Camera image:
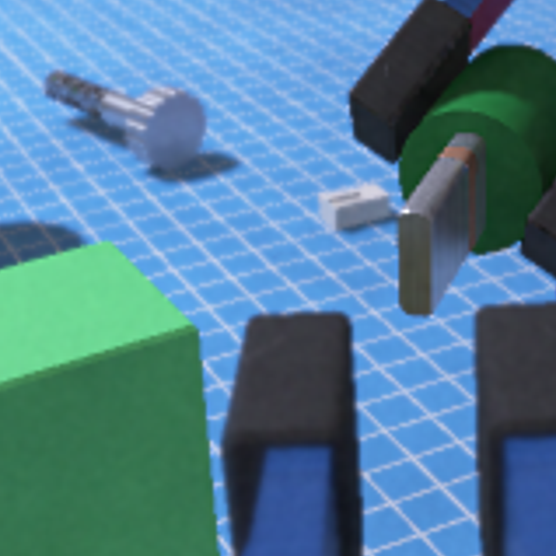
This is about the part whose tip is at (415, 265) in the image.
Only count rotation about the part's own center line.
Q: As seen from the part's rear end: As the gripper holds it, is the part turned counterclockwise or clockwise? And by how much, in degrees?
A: 26 degrees clockwise
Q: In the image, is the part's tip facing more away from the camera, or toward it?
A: Toward
